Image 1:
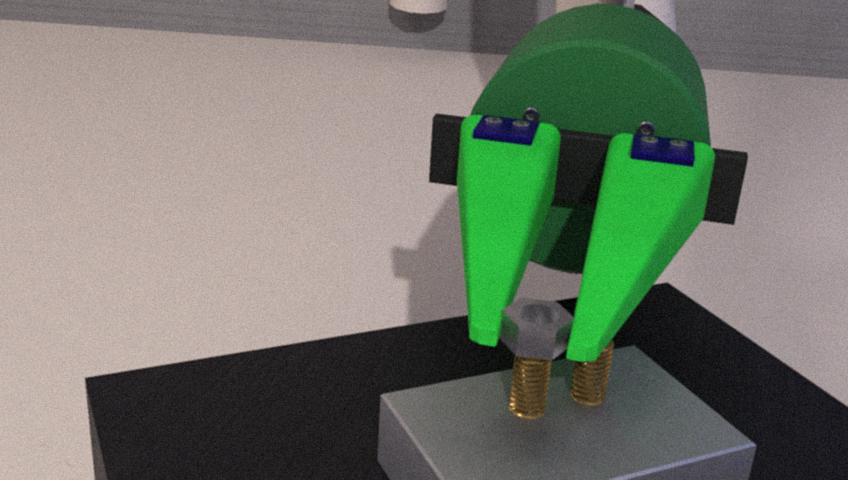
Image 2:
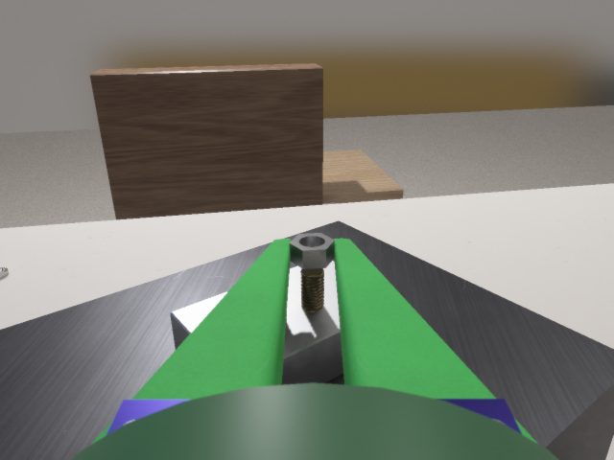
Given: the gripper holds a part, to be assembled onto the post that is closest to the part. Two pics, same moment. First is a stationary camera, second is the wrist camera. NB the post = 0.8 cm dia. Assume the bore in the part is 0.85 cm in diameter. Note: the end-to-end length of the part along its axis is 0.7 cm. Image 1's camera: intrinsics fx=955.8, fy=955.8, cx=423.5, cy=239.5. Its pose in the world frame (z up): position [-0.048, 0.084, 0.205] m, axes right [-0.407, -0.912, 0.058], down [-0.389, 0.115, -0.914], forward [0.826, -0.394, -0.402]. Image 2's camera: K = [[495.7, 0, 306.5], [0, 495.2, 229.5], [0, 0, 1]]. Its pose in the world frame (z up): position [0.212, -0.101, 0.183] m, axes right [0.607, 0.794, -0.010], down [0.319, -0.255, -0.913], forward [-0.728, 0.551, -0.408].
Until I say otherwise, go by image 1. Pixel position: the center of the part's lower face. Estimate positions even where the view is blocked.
(534, 342)
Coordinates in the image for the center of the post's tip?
(533, 352)
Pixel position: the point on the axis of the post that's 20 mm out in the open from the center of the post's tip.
(544, 266)
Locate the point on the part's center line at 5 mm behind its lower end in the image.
(537, 321)
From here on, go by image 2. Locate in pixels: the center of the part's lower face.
(312, 260)
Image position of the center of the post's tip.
(312, 270)
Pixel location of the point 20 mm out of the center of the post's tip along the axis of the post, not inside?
(312, 213)
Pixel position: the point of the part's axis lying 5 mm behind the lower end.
(312, 246)
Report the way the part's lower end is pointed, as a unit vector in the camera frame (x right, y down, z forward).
[0.01, 0.91, 0.40]
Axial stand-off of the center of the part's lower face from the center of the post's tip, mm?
3 mm
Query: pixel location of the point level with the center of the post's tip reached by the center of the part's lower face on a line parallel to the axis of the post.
(312, 268)
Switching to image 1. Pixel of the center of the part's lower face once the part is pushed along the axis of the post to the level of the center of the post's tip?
(533, 355)
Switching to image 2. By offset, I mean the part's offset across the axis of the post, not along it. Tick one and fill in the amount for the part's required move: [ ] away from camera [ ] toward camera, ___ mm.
Toward camera, 1 mm
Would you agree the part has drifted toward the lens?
No
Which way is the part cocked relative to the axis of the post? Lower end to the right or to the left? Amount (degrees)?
0°
